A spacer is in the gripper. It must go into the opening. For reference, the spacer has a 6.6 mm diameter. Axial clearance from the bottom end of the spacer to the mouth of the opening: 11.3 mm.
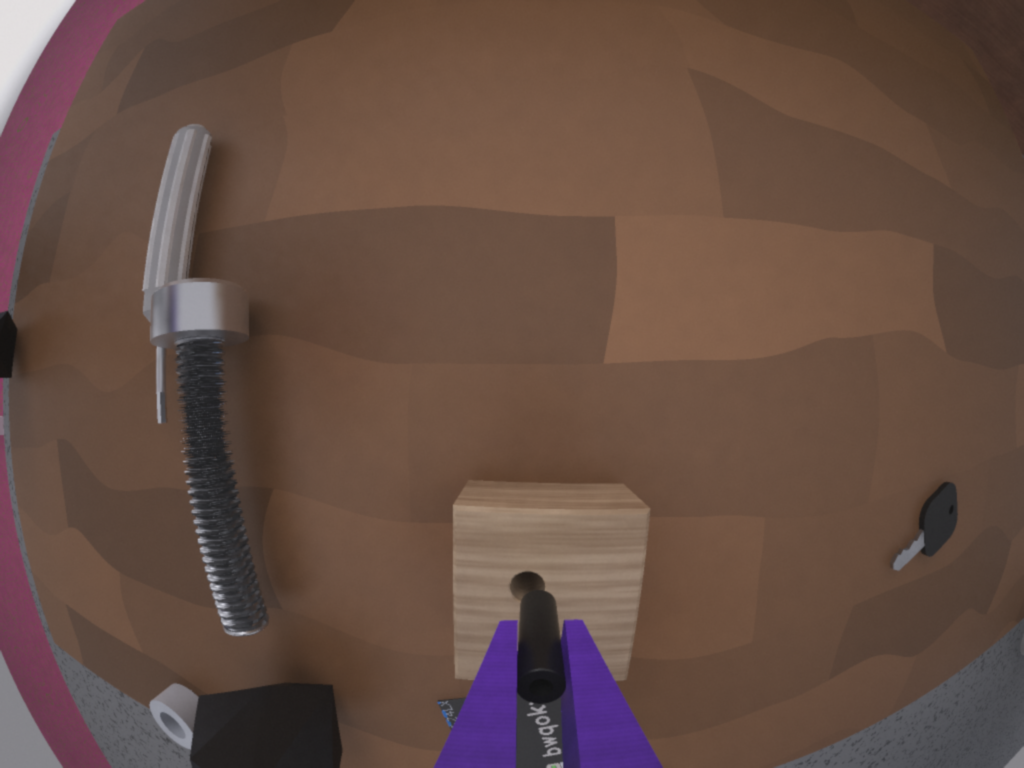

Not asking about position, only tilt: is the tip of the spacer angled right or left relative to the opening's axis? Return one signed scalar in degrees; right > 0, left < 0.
1
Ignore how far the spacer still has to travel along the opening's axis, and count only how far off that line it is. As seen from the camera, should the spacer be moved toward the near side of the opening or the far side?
far
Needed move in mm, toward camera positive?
-1.8 mm
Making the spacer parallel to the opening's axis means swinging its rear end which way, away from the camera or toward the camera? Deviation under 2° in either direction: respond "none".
none
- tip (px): (538, 605)
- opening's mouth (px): (527, 587)
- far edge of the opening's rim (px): (528, 602)
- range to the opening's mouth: 9.1 cm
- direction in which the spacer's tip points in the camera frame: [0.04, 0.02, 1.00]
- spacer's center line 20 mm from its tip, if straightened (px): (542, 669)
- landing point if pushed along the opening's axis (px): (536, 579)
